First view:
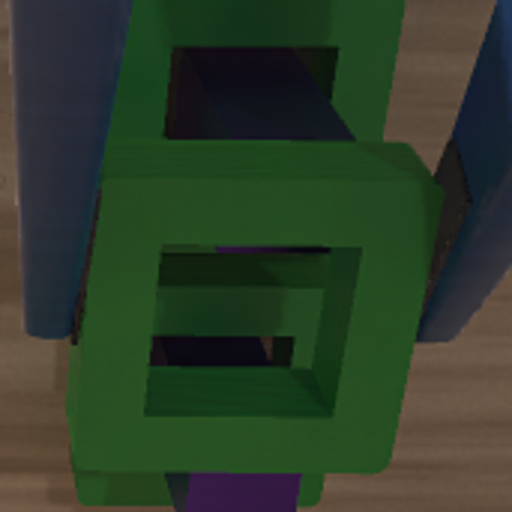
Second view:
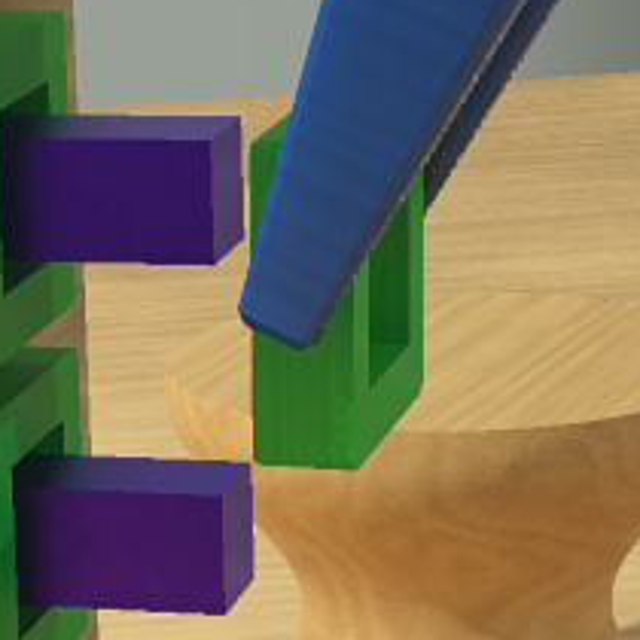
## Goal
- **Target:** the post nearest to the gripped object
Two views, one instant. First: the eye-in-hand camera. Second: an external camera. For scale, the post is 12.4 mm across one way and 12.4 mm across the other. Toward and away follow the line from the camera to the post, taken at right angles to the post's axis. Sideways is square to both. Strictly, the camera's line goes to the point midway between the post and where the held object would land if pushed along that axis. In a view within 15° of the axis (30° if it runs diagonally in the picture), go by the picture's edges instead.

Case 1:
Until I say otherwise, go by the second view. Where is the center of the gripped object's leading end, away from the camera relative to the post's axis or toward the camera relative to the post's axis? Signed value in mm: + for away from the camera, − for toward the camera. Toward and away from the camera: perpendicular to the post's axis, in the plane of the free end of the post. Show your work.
The second view: leading end at [289, 270], post at [227, 190]
The first view: leading end at [232, 287], post at [285, 197]
Let g be the gap along the axis, d the offset away from the second view's camera, and s the offset downward in the second view
s ≈ 7.6 mm
In the second view it looks 6.1 mm out along the axis: 0.97 g + 0.24 d = 6.1
In the first view it looks -8.5 mm across the axis (right is positive): 0.7 d - 0.71 s = -8.5
Solving: g = 7.4 mm, d = -4.4 mm
=> -4.4
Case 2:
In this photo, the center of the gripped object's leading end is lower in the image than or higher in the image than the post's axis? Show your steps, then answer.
Leading end at [289, 270], post at [227, 190]
Gap along the axis ≈ 7.4 mm
Pushed straight on, it lands at [215, 268]
Its miss has a component of 78.5 px down in the image
Scale that way ≈ 10.31 px/mm
Offset = 78.5 / 10.31 = 7.6 mm
=> lower
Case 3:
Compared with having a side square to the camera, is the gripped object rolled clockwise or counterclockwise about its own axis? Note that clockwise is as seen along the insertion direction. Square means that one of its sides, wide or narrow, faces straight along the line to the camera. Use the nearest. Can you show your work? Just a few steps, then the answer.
Across its leading end, its midline runs from [288, 111] to [291, 425]
Square to the camera, that would run from [297, 108] to [282, 431]
So it's rolled about 13° counterclockwise
=> counterclockwise
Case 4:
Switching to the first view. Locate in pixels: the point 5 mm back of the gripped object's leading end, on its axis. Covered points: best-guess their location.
[240, 310]
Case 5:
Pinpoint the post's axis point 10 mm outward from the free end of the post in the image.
[307, 238]
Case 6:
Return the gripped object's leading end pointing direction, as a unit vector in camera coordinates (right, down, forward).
[0.00, -0.52, 0.85]
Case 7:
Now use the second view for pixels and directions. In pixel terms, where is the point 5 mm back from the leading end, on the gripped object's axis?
[340, 272]
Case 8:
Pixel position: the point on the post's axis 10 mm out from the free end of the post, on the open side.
[328, 192]
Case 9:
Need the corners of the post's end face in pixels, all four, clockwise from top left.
[210, 139], [241, 116], [244, 238], [214, 266]
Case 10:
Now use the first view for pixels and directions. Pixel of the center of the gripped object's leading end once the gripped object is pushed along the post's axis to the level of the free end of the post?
[218, 255]
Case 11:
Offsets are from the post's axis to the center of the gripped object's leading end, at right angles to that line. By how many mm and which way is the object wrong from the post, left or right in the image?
8.4 mm left
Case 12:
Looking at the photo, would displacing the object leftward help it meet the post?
No
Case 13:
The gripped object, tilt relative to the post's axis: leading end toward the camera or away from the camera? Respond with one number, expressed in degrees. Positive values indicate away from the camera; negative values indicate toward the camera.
0
